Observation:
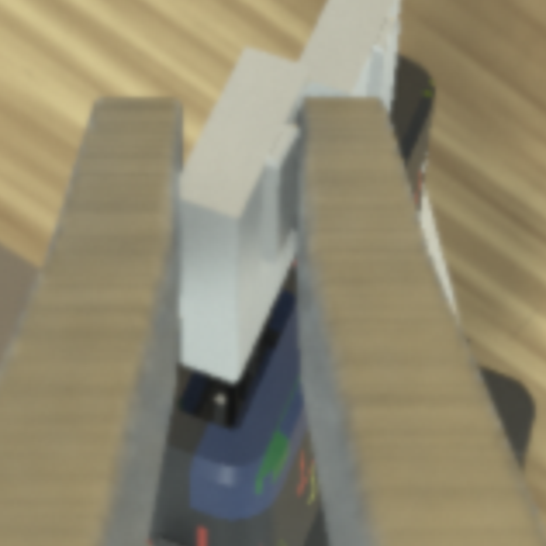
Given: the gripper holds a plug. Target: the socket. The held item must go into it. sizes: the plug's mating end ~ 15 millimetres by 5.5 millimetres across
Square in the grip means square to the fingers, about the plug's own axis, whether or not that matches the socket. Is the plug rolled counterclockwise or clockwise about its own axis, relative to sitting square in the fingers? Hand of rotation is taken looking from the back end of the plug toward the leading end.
clockwise
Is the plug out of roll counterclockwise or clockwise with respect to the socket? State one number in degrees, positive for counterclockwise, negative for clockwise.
0
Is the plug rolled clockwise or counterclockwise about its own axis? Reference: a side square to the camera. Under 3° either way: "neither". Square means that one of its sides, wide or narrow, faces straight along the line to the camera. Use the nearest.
clockwise
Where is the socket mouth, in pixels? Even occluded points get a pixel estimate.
(238, 351)
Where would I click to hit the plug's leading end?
(239, 307)
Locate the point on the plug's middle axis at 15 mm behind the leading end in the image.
(240, 212)
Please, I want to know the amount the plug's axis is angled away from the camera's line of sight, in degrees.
32
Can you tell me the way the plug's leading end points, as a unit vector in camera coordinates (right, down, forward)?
[-0.01, 0.70, 0.72]
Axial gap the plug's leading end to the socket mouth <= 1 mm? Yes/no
no
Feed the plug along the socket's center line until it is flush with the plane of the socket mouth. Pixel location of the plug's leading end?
(237, 352)
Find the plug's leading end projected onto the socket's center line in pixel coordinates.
(239, 305)
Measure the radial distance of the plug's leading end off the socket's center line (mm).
0
